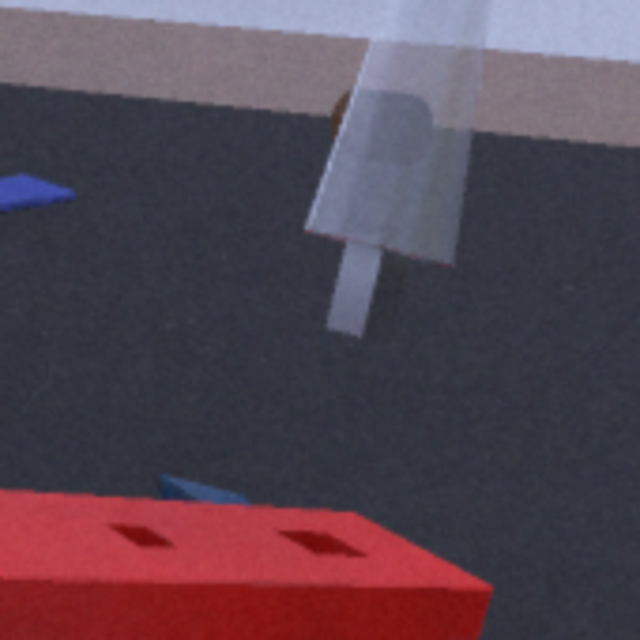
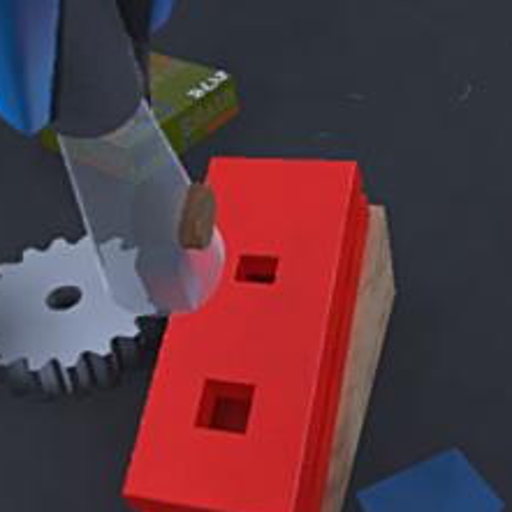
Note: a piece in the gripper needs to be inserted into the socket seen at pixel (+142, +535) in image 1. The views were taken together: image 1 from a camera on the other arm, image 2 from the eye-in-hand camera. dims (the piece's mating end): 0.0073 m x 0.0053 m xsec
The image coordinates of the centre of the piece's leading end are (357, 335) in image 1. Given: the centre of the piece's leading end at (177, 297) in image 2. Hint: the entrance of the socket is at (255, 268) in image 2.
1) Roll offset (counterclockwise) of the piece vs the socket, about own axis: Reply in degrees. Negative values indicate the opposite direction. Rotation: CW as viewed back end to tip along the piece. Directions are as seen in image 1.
1
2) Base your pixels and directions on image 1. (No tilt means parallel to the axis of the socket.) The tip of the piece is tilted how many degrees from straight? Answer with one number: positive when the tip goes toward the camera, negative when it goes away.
+6°
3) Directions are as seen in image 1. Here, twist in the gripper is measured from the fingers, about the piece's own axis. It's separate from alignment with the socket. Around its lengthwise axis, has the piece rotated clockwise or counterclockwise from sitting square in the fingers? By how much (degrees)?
counterclockwise, 27 deg
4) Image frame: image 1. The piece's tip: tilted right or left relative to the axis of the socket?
right
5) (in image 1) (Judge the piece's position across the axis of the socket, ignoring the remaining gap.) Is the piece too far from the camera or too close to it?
Too far from the camera, by 13.8 mm.
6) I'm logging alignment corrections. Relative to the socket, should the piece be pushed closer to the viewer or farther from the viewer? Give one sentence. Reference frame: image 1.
It should be pushed closer to the viewer.
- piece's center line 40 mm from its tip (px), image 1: (428, 47)
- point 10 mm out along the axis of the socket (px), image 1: (163, 459)
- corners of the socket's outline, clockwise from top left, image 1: (104, 523), (145, 525), (181, 547), (139, 546)
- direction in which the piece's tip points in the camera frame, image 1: [-0.24, 0.97, -0.03]
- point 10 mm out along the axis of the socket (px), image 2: (244, 241)
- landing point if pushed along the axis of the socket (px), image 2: (221, 376)
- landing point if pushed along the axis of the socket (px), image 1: (298, 547)
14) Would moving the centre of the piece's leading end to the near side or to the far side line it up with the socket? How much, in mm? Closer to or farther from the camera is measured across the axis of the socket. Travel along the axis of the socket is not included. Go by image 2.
far side, 18.7 mm
